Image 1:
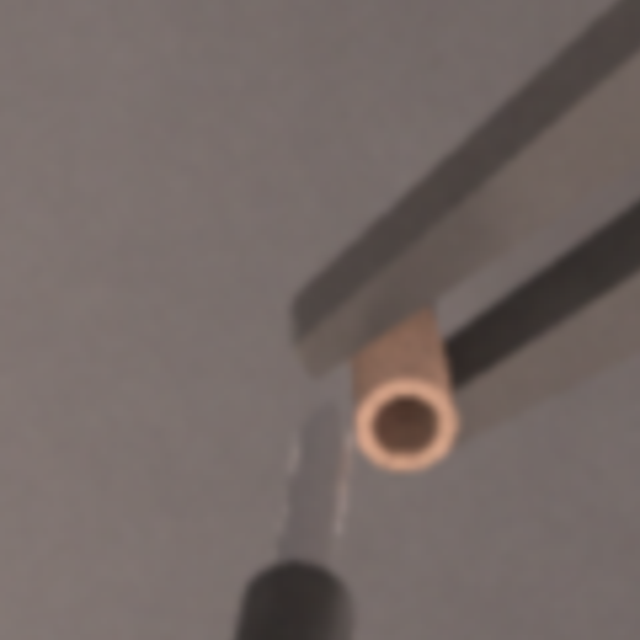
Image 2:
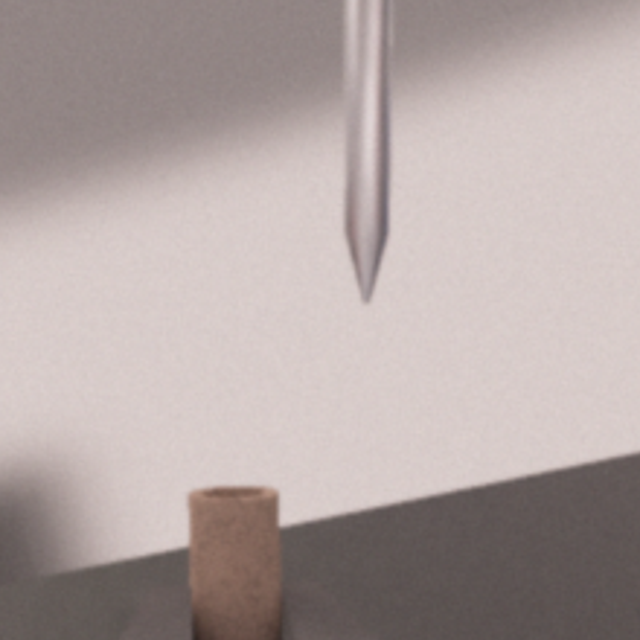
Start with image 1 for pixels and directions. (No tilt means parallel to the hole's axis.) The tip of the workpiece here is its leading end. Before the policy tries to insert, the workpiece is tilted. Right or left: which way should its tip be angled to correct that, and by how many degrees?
Left, 6 degrees
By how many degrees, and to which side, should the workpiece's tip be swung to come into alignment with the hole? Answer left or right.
6 degrees, left
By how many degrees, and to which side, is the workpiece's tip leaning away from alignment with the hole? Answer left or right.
6 degrees, right
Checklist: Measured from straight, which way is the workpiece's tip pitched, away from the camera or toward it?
The tip is pitched 2° toward the camera.
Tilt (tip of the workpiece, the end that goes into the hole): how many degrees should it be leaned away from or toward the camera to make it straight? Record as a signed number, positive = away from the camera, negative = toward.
2°
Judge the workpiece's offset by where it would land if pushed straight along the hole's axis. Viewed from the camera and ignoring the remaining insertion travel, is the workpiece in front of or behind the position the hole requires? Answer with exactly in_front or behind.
in_front
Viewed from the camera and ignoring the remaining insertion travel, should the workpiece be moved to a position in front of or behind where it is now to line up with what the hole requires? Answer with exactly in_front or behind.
behind
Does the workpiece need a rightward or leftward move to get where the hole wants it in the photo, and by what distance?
Rightward, 8 mm
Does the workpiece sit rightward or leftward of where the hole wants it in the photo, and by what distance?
Leftward, 8 mm
